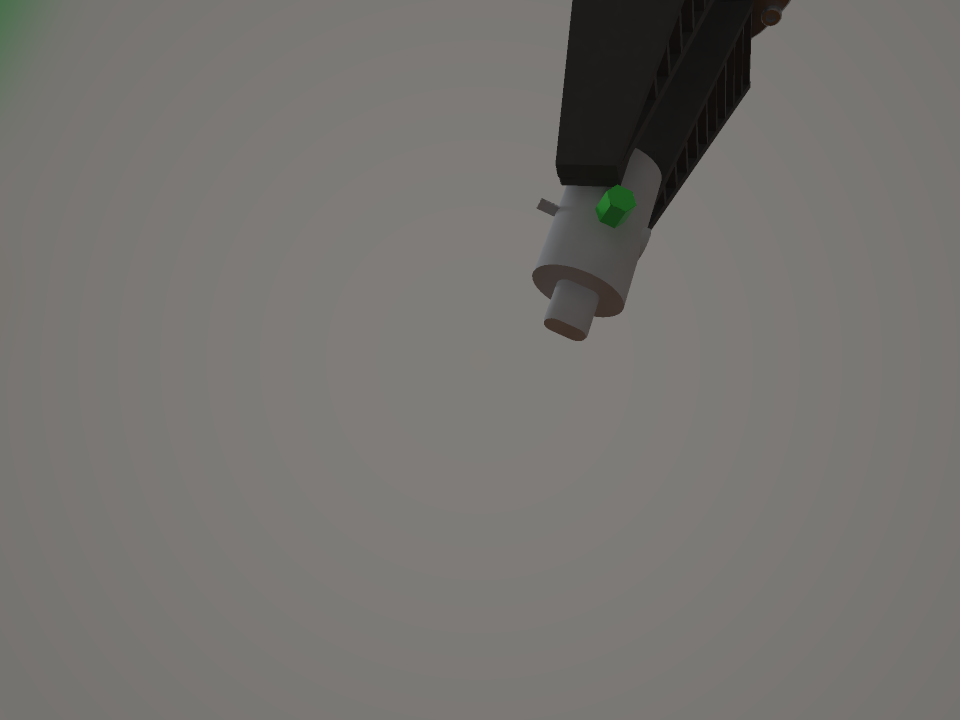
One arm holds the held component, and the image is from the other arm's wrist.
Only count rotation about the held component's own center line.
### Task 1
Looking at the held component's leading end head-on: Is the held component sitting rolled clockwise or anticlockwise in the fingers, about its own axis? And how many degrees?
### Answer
31° clockwise
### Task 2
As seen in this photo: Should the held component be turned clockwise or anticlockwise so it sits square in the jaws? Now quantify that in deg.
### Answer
31° anticlockwise
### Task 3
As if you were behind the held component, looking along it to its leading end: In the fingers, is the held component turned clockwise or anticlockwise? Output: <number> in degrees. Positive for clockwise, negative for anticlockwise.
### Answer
-31
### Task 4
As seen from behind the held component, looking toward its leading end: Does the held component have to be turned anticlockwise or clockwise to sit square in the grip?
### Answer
Clockwise
